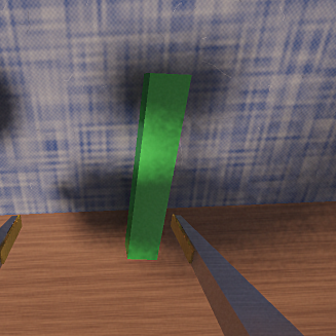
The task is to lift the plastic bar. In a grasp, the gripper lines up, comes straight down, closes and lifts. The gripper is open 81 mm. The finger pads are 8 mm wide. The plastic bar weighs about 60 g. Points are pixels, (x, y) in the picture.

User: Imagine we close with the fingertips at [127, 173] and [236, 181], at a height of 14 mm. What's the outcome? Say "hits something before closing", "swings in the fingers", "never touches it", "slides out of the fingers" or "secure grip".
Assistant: secure grip
